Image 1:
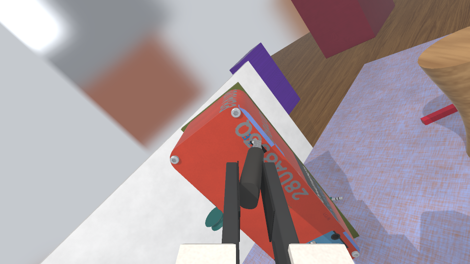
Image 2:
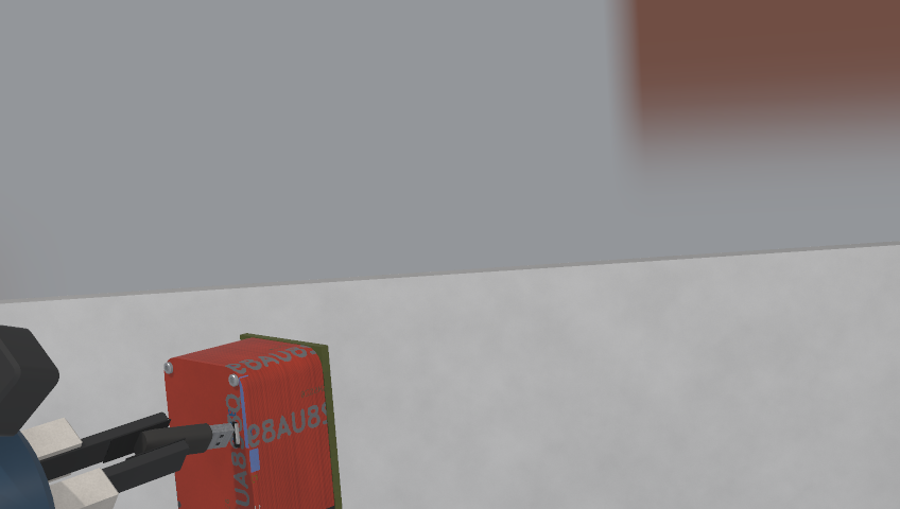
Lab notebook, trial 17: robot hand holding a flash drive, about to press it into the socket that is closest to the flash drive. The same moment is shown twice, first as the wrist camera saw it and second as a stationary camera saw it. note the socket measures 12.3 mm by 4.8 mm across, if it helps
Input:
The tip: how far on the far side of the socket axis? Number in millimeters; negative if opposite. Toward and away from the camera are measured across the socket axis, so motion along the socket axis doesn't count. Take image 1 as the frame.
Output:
0

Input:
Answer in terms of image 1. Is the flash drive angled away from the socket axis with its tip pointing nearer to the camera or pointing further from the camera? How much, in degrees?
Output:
3.5° further

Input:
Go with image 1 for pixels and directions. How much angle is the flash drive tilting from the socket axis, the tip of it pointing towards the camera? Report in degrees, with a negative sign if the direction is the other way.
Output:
-3.5

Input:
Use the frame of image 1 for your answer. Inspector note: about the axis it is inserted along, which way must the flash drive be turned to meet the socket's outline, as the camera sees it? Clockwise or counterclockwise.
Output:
counterclockwise

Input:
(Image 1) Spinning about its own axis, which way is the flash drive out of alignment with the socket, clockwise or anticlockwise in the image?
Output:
It's out clockwise.

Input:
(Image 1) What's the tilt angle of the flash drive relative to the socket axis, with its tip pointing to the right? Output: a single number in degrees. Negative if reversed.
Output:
9.0

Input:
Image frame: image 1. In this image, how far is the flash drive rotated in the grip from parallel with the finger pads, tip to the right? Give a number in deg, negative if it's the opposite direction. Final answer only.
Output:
11.0
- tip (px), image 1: [257, 149]
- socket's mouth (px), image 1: [258, 146]
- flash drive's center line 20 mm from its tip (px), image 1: [254, 165]
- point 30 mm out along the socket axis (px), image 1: [263, 174]
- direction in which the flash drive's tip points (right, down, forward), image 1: [0.19, -0.38, 0.90]
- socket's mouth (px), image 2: [236, 434]
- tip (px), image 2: [228, 434]
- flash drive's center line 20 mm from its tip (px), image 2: [190, 439]
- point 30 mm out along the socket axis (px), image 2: [182, 451]
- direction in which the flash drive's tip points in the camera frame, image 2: [0.77, -0.03, 0.64]
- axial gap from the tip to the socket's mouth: 4 mm
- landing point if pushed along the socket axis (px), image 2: [235, 432]
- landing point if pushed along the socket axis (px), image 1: [256, 146]

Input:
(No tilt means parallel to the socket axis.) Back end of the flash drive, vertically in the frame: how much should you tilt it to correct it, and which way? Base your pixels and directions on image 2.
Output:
8.9°, down

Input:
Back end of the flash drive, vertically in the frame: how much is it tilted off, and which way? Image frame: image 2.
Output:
8.9°, up
